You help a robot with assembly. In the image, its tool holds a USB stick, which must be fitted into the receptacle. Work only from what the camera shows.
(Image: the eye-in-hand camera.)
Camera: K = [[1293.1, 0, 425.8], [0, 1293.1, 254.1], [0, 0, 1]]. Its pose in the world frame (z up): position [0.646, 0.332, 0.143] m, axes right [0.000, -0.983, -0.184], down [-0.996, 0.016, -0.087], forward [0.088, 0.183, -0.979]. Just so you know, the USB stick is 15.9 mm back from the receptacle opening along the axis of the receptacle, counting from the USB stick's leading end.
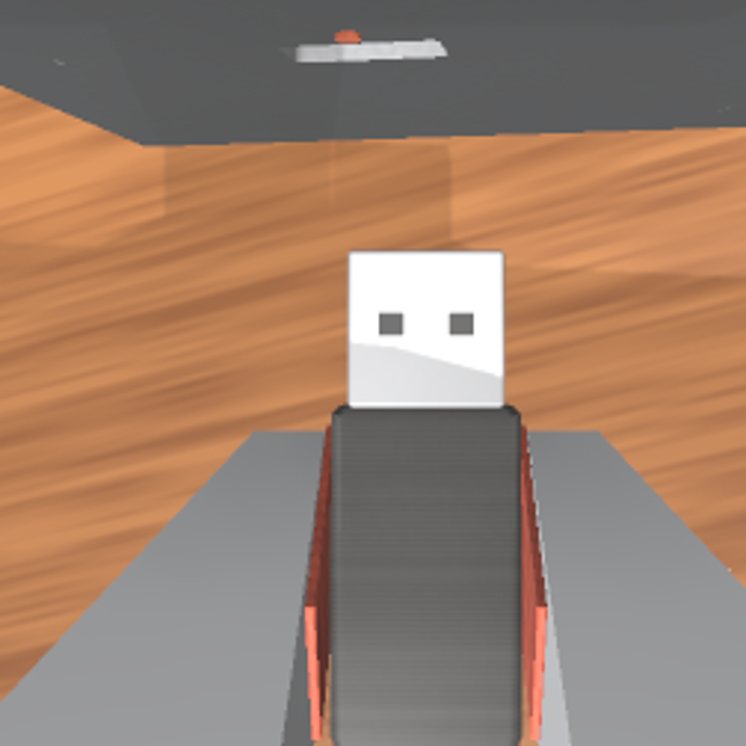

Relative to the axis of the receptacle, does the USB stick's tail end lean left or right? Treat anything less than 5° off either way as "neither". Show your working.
Tip at x=426, y=252
30 mm back along its center line: x=426, y=642
If it were straight, that would be at x=426, y=642
The difference has a component of 0.0 px left
At about 13.05 px/mm, that's 0.0 / 13.05 = 0.0 mm
Its tail end leans asin(0.0 / 30) = 0° that way
Answer: neither

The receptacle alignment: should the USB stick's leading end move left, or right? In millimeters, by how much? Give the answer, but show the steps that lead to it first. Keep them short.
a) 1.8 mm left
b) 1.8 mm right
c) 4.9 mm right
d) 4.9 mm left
Tip at x=426, y=252, receptacle at x=364, y=52
Gap along the axis ≈ 15.9 mm
Pushed straight in, it lands at x=426, y=53
Its miss has a component of 61.4 px right
Scale that way ≈ 12.57 px/mm
Offset = 61.4 / 12.57 = 4.9 mm
Answer: d

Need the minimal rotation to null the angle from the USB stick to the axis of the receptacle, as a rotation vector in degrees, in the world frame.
[0, 0, 0]

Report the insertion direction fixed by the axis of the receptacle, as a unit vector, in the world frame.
[1.00, 0.00, 0.00]

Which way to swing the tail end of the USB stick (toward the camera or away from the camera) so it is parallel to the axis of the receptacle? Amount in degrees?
0°

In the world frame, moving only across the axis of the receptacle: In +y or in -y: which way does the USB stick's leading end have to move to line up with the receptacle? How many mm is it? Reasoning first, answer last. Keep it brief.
Move right ≈ -4.9 mm, along [0.00, -0.98, -0.21]
Move away from the camera ≈ -0.4 mm, along [0.00, 0.21, -0.98]
y: -4.9 × -0.98 + -0.4 × 0.21 = 4.7 mm
Answer: 4.7 mm +y

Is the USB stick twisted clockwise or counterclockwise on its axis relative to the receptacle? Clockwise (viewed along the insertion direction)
clockwise

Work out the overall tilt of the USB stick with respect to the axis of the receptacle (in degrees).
0
